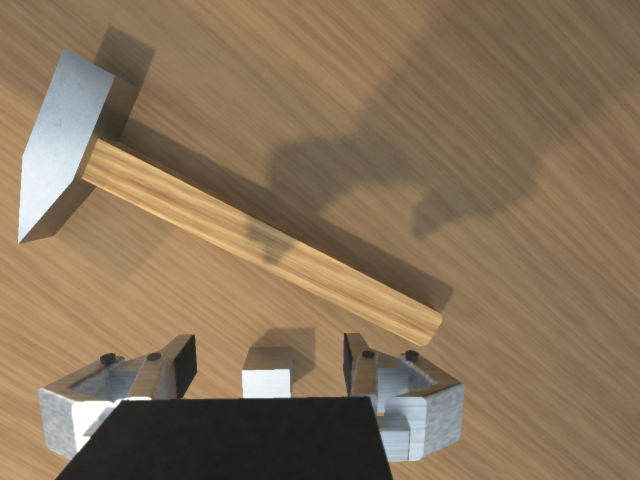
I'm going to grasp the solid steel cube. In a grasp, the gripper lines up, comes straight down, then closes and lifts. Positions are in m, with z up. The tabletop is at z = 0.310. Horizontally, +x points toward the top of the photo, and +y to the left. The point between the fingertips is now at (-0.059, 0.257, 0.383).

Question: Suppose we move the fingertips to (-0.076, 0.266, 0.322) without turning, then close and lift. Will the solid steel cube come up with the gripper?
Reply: No.

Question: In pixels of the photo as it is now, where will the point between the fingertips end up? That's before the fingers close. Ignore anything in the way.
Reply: (267, 327)
